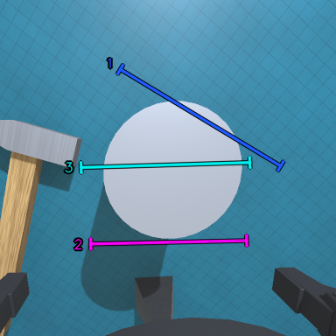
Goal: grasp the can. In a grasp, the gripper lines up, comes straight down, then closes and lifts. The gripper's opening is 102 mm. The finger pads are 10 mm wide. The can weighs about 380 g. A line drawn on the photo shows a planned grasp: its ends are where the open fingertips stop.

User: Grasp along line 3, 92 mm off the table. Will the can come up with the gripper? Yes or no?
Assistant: Yes
